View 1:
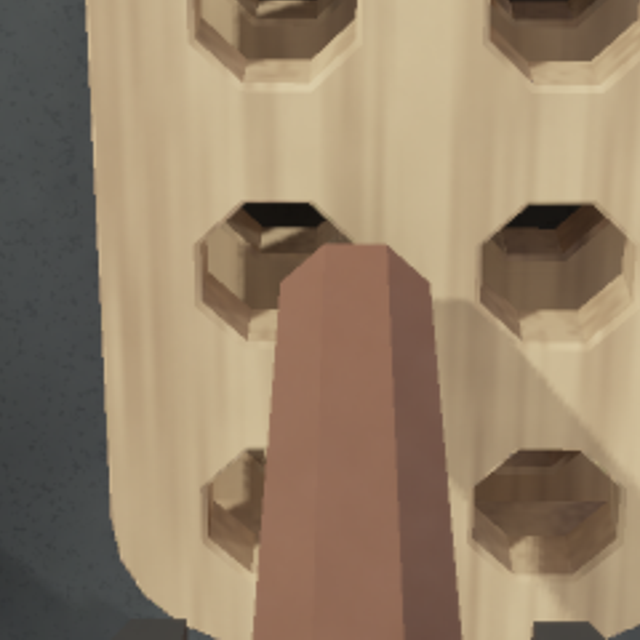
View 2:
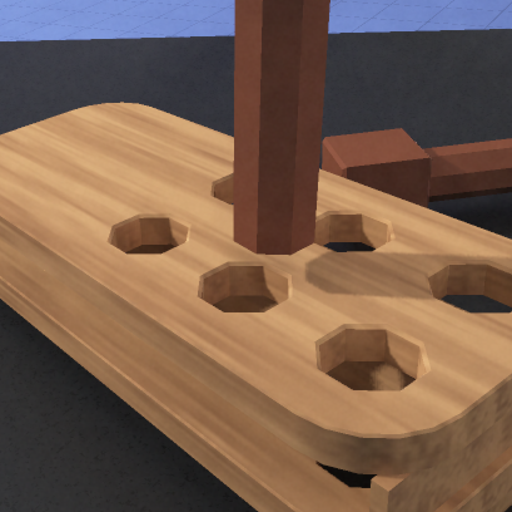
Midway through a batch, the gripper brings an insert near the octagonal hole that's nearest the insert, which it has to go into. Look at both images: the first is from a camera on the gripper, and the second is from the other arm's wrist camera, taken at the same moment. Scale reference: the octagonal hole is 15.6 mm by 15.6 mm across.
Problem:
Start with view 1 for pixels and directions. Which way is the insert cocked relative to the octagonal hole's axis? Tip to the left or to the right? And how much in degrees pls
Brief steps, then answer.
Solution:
Tip at (355, 309)
30 mm back along its center line: (356, 517)
If it were straight, that would be at (353, 498)
The difference has a component of 3.8 px to the right
At about 12.79 px/mm, that's 3.8 / 12.79 = 0.3 mm
Its rear end leans asin(0.3 / 30) = 1° that way, so its tip points to the left
Final answer: 1 degree left

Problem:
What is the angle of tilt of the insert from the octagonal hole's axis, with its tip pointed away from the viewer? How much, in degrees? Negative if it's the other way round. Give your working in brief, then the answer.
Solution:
If it were straight, the insert would be seen about 29° from end-on
It's seen about 32° from end-on
Its rear end leans 32 - 29 = 3° away from the viewer, so its tip points toward the viewer
Final answer: -3

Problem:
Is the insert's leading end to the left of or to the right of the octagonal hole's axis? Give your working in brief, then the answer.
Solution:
Tip at (355, 309), octagonal hole at (277, 276)
Gap along the axis ≈ 7.5 mm
Pushed straight in, it lands at (355, 272)
Its miss has a component of 77.3 px to the right
Scale that way ≈ 9.93 px/mm
Offset = 77.3 / 9.93 = 7.8 mm
Final answer: Right
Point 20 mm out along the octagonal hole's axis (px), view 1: (266, 382)
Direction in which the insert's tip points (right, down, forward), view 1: [-0.01, -0.36, 0.93]
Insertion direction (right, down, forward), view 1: [-0.01, -0.30, 0.95]
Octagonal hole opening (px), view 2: (244, 285)
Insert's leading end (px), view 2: (273, 233)
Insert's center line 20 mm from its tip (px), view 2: (276, 132)
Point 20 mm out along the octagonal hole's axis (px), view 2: (241, 186)
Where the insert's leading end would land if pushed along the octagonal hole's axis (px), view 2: (273, 268)
